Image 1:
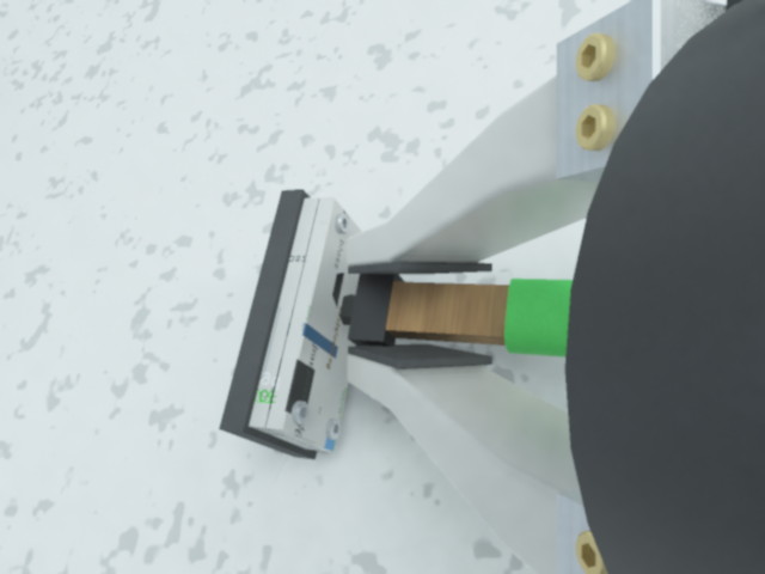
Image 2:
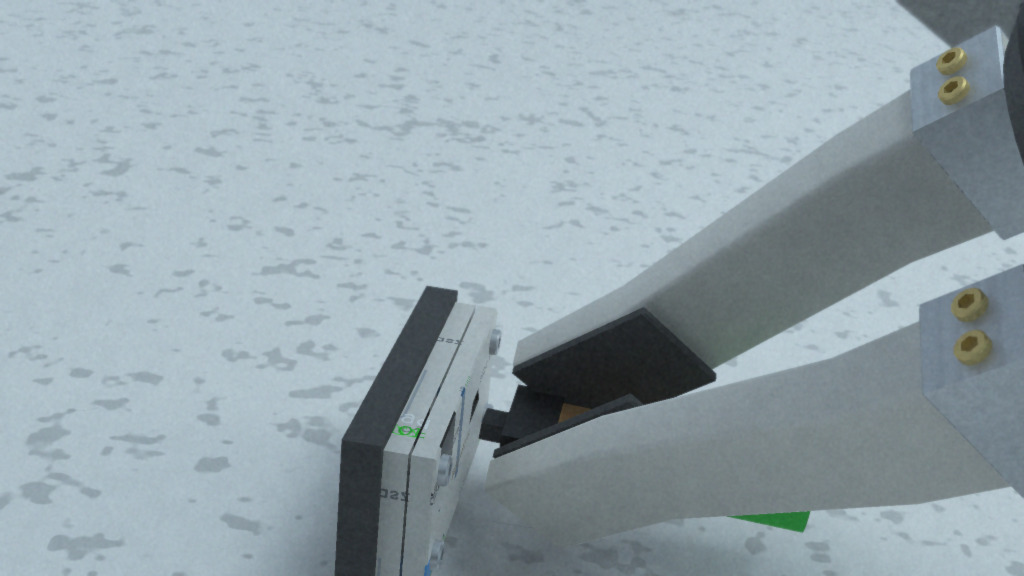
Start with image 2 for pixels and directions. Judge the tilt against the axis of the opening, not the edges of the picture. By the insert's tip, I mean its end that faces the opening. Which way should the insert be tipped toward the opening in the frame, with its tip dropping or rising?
dropping

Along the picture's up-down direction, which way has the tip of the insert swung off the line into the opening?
Upward

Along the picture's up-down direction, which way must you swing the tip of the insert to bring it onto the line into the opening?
Downward

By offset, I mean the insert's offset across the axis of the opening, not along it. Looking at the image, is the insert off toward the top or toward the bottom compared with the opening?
It's off toward the bottom of the image.

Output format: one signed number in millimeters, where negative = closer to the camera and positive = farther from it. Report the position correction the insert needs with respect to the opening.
5

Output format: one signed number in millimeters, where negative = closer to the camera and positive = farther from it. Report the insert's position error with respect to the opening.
-5
